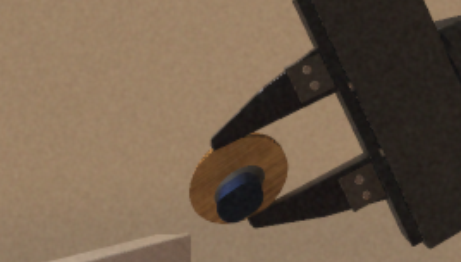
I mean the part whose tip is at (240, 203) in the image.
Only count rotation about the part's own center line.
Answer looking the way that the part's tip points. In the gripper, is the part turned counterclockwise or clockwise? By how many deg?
clockwise, 8 degrees
